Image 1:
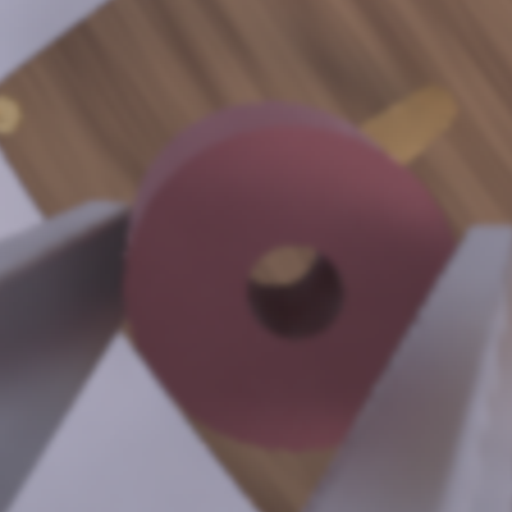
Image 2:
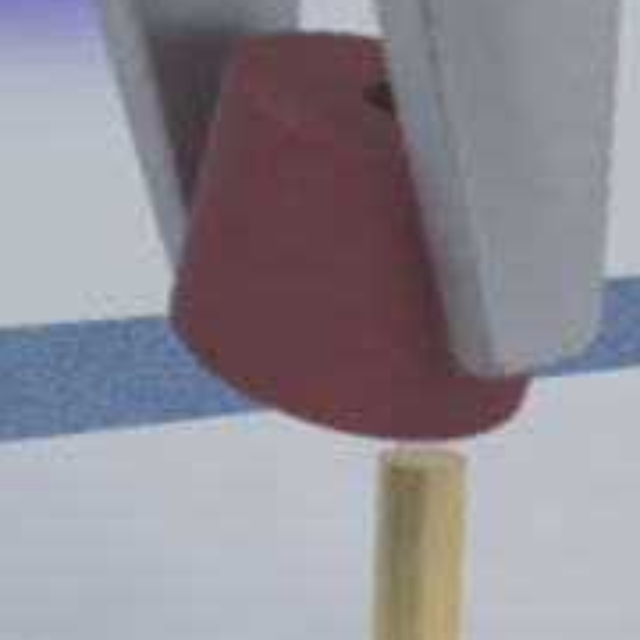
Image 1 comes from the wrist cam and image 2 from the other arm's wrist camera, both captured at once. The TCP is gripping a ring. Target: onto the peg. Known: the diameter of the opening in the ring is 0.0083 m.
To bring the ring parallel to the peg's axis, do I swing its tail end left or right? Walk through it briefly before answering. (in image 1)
Leading end at [274, 244]
20 mm back along its center line: [294, 291]
If it were straight, that would be at [212, 293]
The difference has a component of 78.4 px right
At about 11.3 px/mm, that's 78.4 / 11.3 = 6.9 mm
Its tail end leans asin(6.9 / 20) = 20° that way, so its leading end points left
=> Left
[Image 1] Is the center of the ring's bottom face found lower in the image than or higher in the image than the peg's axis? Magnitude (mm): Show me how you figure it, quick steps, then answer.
Leading end at [274, 244], peg at [331, 185]
Gap along the axis ≈ 8.6 mm
Pushed straight on, it lands at [296, 227]
Its miss has a component of 44.2 px down in the image
Scale that way ≈ 9.24 px/mm
Offset = 44.2 / 9.24 = 4.8 mm
=> Lower, 4.8 mm
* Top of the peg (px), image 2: [422, 456]
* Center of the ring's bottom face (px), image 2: [348, 345]
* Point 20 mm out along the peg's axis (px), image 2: [431, 205]
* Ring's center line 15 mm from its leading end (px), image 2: [396, 173]
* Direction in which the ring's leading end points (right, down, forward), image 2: [-0.26, 0.90, 0.36]
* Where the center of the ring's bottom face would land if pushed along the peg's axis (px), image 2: [344, 453]
